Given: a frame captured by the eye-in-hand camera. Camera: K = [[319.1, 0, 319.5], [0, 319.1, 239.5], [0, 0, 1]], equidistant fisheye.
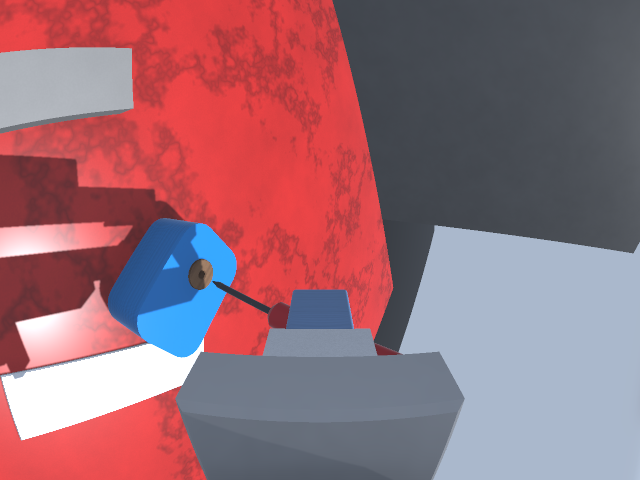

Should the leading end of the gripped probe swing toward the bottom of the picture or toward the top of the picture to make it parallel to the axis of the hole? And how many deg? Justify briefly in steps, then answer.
Leading end at (212, 281)
30 mm back along its center line: (260, 306)
If it were straight, that would be at (261, 295)
The difference has a component of 10.6 px toward the bottom of the picture
At about 2.35 px/mm, that's 10.6 / 2.35 = 4.5 mm
Its back end leans asin(4.5 / 30) = 9° that way, so its leading end points toward the top of the picture
So: 9° down

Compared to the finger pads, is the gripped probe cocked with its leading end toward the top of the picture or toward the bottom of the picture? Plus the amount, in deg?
10° up

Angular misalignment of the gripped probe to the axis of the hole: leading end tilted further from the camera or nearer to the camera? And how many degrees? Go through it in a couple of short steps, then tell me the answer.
Leading end at (212, 281)
30 mm back along its center line: (260, 306)
If it were straight, that would be at (261, 295)
The difference has a component of 3.6 px further from the camera
At about 1.39 px/mm, that's 3.6 / 1.39 = 2.6 mm
Its back end leans asin(2.6 / 30) = 5° that way, so its leading end points nearer to the camera
So: 5° nearer

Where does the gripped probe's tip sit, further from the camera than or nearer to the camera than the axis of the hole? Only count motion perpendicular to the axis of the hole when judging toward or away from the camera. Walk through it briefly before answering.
Leading end at (212, 281), hole at (202, 274)
Gap along the axis ≈ 9.8 mm
Pushed straight in, it lands at (199, 277)
Its miss has a component of 2.3 px nearer to the camera
Scale that way ≈ 1.46 px/mm
Offset = 2.3 / 1.46 = 1.6 mm
So: Nearer
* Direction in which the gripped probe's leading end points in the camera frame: [-0.86, -0.29, 0.42]
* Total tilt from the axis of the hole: 10°
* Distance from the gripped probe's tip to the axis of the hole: 2.2 mm
